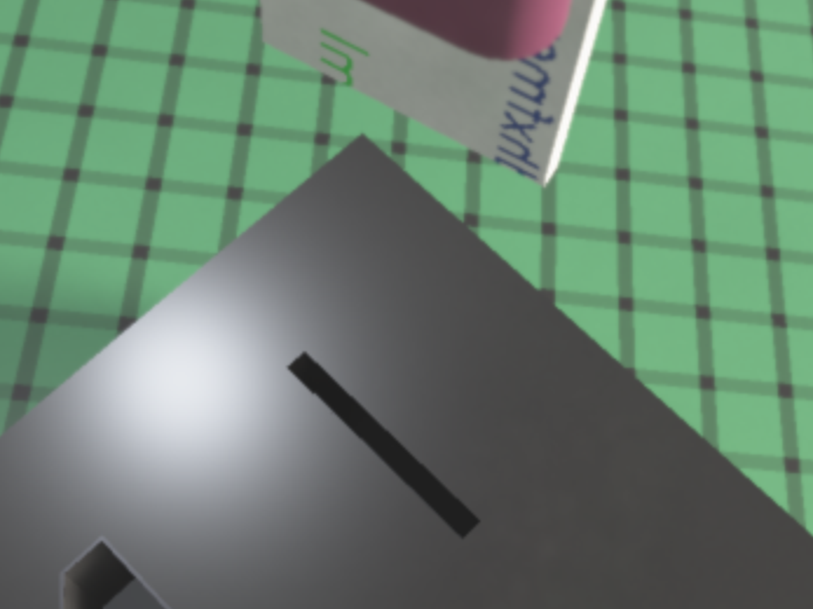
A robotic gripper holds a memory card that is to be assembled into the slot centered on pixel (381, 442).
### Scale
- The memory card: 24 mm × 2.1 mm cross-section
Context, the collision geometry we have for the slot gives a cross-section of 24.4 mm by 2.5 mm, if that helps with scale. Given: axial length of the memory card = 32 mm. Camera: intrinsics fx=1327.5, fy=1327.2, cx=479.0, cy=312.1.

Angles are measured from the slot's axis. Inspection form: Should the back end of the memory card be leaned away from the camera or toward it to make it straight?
The back end should be leaned 3° toward the camera.
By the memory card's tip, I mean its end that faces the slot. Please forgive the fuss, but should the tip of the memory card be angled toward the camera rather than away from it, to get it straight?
No
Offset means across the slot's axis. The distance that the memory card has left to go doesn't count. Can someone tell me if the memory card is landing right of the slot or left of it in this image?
It's landing right of it.
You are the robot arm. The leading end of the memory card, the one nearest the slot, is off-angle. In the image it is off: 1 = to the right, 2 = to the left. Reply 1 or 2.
2
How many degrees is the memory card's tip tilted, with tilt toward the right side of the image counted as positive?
-4°
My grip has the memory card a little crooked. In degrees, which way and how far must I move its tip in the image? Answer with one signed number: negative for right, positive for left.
-4°
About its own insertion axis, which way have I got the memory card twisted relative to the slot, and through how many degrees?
Counterclockwise, through 16 degrees.
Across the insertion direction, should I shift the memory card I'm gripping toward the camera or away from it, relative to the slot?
I should shift it toward the camera.
